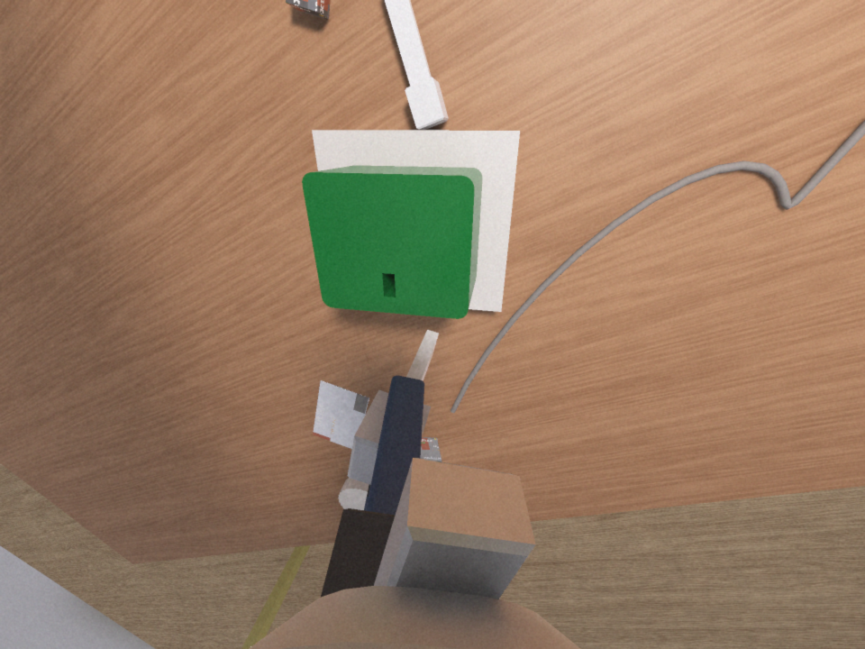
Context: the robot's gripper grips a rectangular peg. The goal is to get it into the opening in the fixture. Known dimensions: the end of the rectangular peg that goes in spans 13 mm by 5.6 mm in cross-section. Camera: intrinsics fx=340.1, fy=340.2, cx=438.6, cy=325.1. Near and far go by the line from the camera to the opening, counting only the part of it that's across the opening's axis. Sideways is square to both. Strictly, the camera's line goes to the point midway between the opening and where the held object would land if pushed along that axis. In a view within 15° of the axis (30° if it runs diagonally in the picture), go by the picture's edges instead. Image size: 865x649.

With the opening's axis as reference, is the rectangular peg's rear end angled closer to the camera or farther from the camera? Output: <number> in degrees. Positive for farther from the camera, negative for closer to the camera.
-1

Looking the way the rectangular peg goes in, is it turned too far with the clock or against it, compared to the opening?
With it

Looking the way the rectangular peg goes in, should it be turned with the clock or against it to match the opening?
Against it

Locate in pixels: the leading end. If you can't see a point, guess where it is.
[429, 342]

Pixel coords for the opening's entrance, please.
[389, 285]

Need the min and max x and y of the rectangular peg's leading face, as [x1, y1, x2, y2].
[421, 329, 438, 355]

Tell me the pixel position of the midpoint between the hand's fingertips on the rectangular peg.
[401, 409]

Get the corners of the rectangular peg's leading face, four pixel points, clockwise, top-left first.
[427, 329], [438, 333], [432, 355], [421, 351]

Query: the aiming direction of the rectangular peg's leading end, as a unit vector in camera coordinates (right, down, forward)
[0.18, -0.46, 0.87]

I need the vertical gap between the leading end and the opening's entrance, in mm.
45

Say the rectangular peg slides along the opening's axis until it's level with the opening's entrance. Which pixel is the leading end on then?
[445, 303]
